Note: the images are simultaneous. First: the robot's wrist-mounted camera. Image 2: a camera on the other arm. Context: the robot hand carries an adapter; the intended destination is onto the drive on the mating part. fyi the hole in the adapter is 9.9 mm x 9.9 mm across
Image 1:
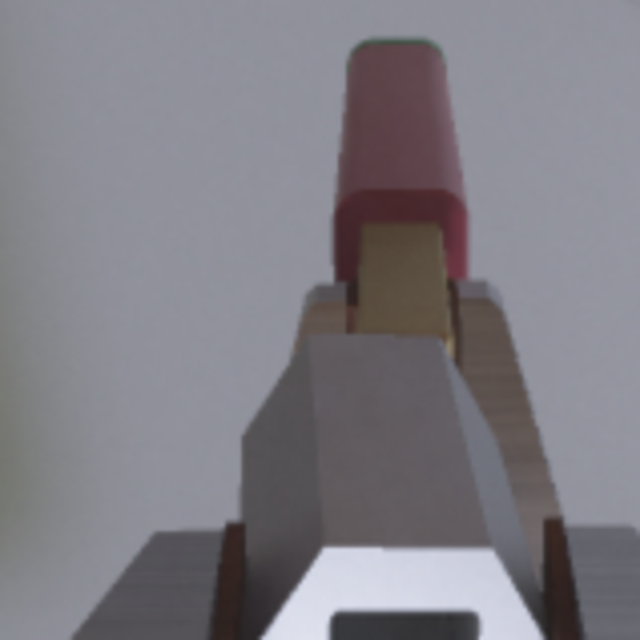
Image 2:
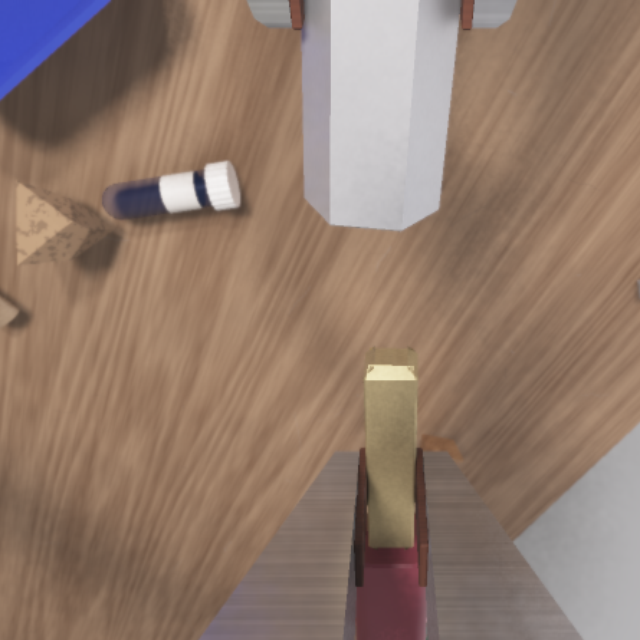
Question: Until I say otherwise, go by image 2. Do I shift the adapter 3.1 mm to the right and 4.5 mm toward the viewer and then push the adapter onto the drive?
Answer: Not yet. Tilt the adapter's tail end 3.5 degrees to the left and 2.5 degrees away from the viewer, pivoting on its leading end. Roll it 3.0 degrees anticlockwise, as seen from its tail end. Then make that move, and slide it straight on.
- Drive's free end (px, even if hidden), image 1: (404, 384)
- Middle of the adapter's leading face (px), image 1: (369, 437)
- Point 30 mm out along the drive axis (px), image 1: (408, 505)
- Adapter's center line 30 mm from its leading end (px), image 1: (392, 606)
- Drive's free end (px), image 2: (391, 356)
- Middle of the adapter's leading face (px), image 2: (371, 205)
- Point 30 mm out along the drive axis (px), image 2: (390, 187)
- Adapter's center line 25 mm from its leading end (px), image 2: (379, 29)
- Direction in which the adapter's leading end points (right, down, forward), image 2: [-0.06, 0.78, 0.62]
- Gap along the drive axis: 25.6 mm
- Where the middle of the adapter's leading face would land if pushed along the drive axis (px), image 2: (373, 343)
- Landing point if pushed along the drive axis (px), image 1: (371, 341)

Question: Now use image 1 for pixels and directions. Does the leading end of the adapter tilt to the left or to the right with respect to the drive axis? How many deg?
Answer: Left, 3.6 degrees

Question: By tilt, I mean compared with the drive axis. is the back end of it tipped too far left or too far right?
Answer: right
